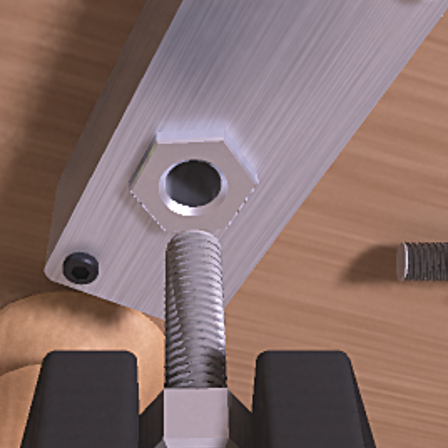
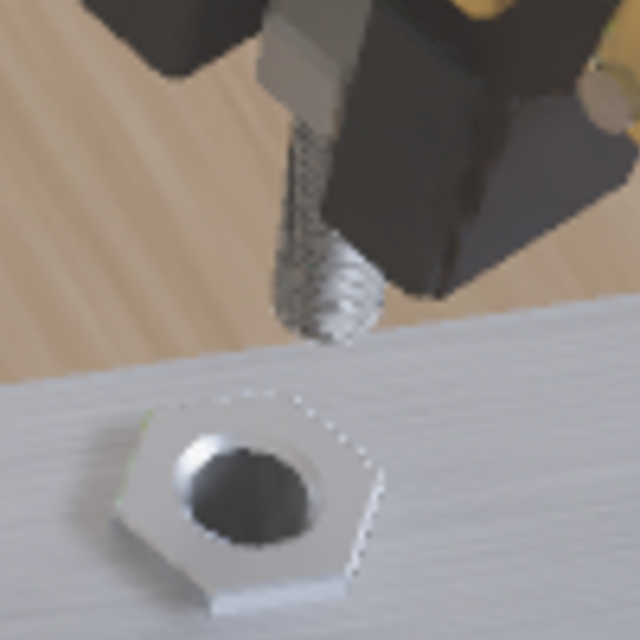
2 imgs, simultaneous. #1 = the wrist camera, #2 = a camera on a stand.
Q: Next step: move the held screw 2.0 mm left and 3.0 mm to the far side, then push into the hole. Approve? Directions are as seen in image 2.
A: No. That move goes the wrong way. Tilt the held screw's tail end 4° right and 5° to the far side, pivoting on its tip. Shift the held screw 2.0 mm left and 3.0 mm to the near side. Then push it straight in.
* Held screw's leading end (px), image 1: [193, 248]
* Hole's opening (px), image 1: [193, 188]
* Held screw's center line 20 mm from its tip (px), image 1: [195, 365]
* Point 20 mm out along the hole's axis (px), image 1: [194, 274]
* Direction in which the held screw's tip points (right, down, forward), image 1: [0.00, -0.80, 0.60]
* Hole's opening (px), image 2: [249, 489]
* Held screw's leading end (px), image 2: [326, 301]
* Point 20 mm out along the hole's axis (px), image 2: [293, 314]
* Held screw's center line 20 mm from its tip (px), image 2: [350, 132]
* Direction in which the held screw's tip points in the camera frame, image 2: [0.13, 0.50, 0.86]
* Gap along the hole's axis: 18.6 mm
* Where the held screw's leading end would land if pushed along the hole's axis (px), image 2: [284, 464]
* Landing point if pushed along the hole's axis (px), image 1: [192, 168]
